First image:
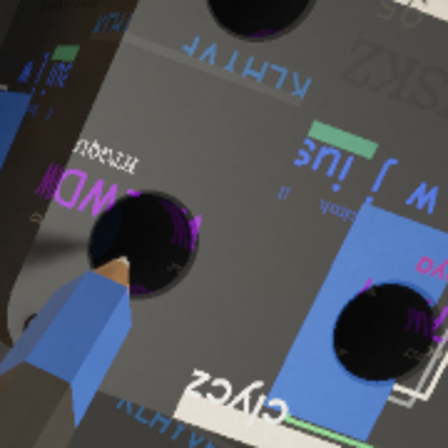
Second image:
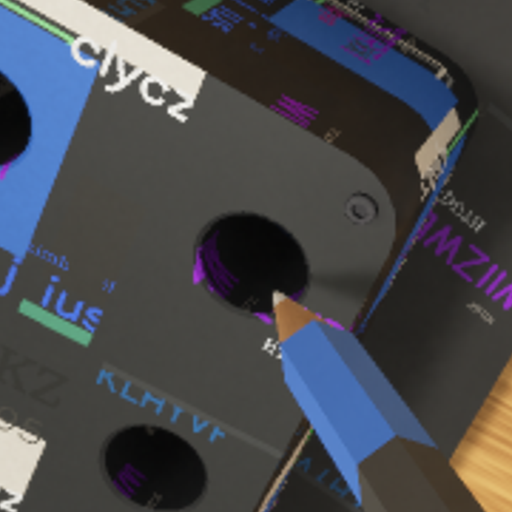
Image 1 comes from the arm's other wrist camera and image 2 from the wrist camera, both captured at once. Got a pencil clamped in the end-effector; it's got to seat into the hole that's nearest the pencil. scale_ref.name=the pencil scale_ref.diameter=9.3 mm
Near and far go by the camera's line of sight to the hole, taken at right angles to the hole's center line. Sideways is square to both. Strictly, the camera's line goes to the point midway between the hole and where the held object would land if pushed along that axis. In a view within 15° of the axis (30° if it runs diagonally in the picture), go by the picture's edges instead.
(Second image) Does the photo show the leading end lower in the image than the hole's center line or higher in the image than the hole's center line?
lower
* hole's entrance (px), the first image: (143, 245)
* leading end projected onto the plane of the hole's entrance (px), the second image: (296, 271)
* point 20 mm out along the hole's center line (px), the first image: (210, 271)
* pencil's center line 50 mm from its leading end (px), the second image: (389, 461)
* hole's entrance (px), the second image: (252, 266)
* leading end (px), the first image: (123, 260)
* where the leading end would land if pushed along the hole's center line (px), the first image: (100, 250)

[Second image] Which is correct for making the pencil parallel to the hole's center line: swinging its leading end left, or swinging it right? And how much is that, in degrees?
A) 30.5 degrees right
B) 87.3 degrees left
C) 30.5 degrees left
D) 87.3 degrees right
A

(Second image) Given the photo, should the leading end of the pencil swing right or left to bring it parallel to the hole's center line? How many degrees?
right, 30.5 degrees
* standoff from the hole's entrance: 8.0 mm
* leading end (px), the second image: (276, 295)

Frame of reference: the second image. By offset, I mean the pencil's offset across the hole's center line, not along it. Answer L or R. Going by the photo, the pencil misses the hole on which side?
R

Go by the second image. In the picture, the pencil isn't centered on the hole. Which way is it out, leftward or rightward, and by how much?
Rightward, 5.7 mm
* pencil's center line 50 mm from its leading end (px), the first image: (38, 392)

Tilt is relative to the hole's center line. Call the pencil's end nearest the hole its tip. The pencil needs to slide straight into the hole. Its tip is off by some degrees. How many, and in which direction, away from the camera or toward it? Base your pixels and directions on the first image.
25.7 degrees, away from the camera.

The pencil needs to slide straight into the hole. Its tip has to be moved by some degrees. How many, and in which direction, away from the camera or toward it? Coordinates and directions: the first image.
25.7 degrees, toward the camera.

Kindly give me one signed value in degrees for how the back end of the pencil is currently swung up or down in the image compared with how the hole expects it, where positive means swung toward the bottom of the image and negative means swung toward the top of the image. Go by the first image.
+17.1°
